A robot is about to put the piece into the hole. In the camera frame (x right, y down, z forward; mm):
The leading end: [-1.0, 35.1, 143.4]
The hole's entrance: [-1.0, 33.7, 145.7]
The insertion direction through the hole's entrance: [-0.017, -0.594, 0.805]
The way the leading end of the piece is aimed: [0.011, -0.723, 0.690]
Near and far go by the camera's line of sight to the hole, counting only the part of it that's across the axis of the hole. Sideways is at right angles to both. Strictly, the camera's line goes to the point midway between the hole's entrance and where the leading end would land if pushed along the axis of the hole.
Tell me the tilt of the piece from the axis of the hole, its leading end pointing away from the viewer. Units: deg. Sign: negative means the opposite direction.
-10
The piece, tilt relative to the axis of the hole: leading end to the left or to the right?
right
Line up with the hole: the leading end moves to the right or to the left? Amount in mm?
0.0 mm
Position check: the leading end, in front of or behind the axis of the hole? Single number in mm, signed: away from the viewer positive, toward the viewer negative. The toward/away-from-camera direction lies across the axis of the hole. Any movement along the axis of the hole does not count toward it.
-0.2
